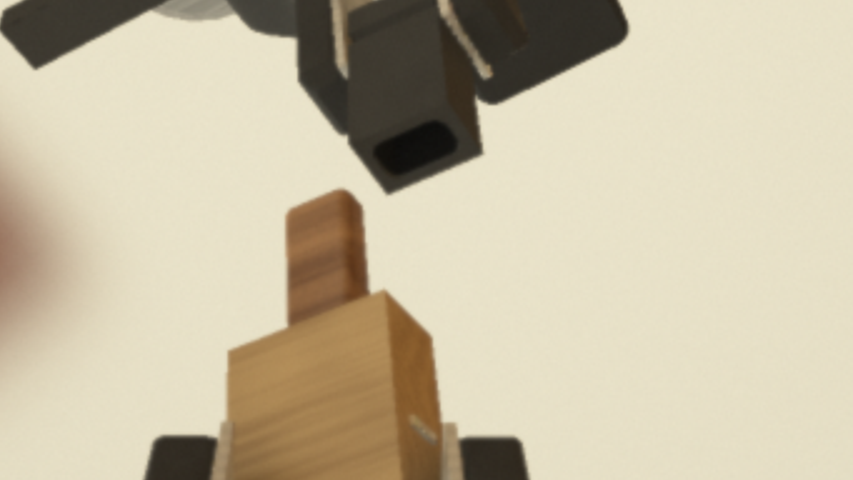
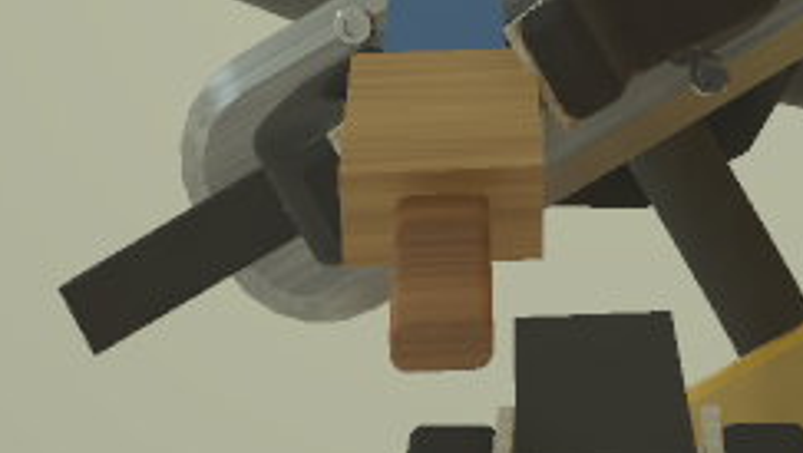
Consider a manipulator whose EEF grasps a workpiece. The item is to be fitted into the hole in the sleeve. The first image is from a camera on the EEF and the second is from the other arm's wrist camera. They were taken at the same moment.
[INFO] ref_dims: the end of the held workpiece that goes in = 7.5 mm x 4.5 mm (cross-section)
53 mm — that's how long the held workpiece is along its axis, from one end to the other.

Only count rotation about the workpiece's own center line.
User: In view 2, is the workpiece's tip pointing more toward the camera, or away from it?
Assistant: Toward
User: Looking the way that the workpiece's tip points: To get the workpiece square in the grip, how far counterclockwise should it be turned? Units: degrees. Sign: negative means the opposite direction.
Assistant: -30.6
